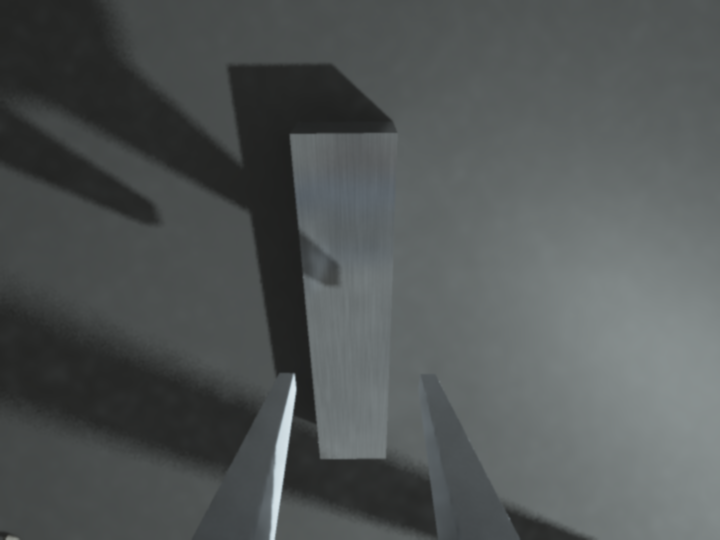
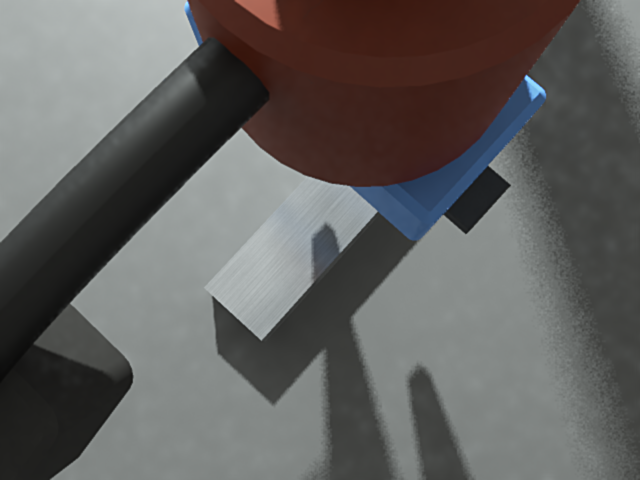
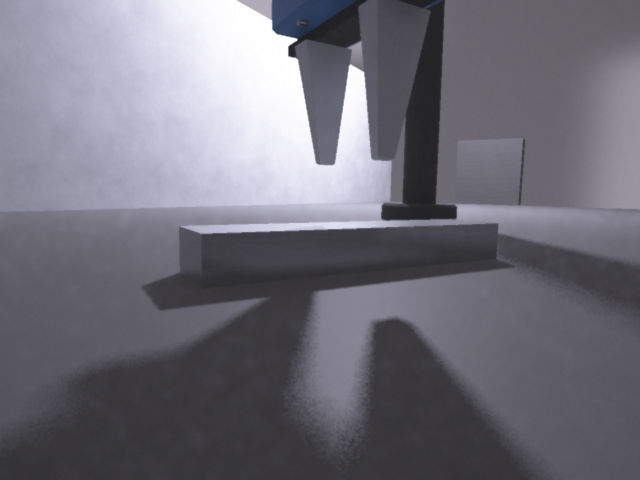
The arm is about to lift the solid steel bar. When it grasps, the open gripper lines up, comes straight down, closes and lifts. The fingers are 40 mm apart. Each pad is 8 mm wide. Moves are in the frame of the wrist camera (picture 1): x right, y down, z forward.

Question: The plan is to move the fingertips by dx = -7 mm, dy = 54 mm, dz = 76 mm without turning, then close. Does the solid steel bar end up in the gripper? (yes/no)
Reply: no

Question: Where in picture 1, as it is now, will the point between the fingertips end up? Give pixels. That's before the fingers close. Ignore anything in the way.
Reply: (345, 446)

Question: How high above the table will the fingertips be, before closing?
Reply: 7 mm

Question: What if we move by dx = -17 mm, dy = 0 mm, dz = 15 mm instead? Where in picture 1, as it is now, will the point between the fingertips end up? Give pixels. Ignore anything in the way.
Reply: (310, 369)

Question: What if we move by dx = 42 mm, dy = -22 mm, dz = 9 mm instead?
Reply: (479, 311)

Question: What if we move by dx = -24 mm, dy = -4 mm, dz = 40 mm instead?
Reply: (300, 346)

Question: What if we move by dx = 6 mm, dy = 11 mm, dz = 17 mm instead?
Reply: (375, 398)

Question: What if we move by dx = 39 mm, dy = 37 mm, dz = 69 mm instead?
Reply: (437, 417)

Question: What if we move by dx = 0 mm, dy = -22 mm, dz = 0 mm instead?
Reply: (357, 314)
